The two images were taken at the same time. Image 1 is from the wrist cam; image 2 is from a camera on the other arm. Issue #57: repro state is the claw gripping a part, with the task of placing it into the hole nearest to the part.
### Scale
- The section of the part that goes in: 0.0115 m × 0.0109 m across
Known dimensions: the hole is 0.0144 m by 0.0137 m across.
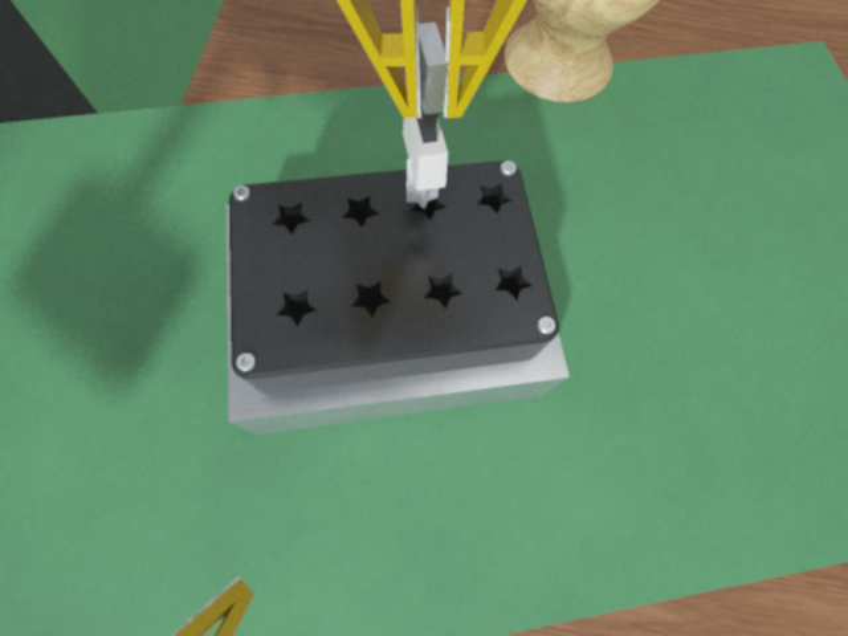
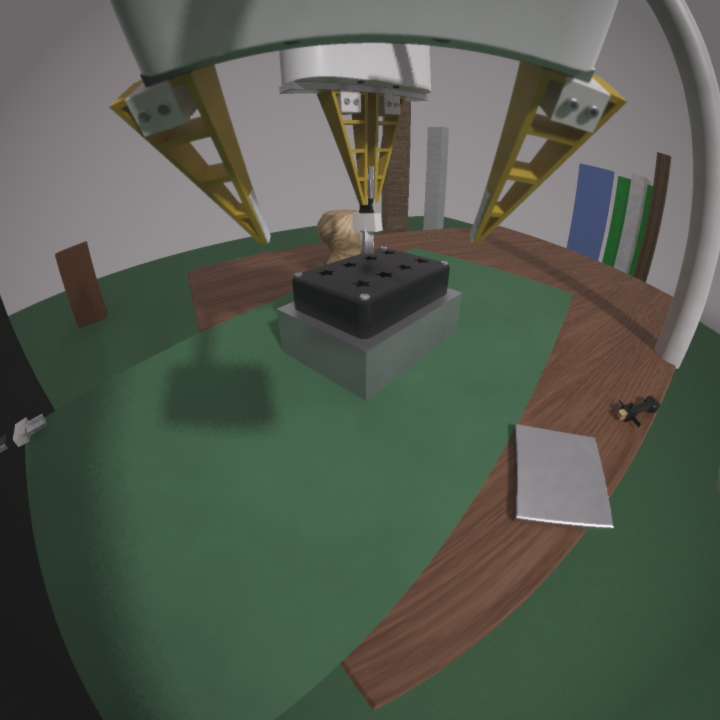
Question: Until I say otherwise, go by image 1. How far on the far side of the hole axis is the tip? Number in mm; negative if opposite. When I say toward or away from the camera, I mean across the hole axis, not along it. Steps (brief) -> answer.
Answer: Image 1: tip at (420, 196), hole at (427, 203)
Image 2: tip at (368, 252), hole at (370, 258)
Let g be the gap along the axis, d the offset away from image 1's camera, and s the offset to the right in image 1
s ≈ -2.8 mm
In image 1 it looks 2.6 mm out along the axis: 0.54 g + 0.84 d + 0.01 s = 2.6
In image 2 it looks 4.9 mm out along the axis: 0.96 g + 0.23 d + 0.17 s = 4.9
Solving: g = 5.7 mm, d = -0.6 mm
Answer: -0.6

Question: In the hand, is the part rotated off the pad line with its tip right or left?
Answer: left

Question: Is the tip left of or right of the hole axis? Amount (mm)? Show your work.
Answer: Tip at (420, 196), hole at (427, 203)
Gap along the axis ≈ 5.7 mm
Pushed straight in, it lands at (420, 204)
Its miss has a component of 7.5 px left
Scale that way ≈ 2.65 px/mm
Offset = 7.5 / 2.65 = 2.8 mm
Answer: left, 2.8 mm

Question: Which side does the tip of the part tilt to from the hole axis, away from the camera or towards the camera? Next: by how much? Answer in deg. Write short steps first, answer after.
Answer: Tip at (420, 196)
50 mm back along its center line: (429, 82)
If it were straight, that would be at (430, 91)
The difference has a component of 9.7 px away from the camera
At about 2.86 px/mm, that's 9.7 / 2.86 = 3.4 mm
Its tail end leans asin(3.4 / 50) = 4° that way, so its tip points towards the camera
Answer: towards, 4°

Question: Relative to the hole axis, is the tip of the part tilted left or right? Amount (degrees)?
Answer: right, 1°

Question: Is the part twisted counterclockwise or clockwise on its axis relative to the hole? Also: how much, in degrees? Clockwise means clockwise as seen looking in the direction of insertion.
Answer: counterclockwise, 3°
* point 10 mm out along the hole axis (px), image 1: (429, 188)
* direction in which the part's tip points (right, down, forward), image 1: [-0.04, 0.41, 0.91]
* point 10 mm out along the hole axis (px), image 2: (370, 247)
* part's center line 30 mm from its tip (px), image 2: (366, 217)
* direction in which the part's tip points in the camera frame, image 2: [0.05, 0.85, 0.52]
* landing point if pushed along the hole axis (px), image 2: (368, 258)
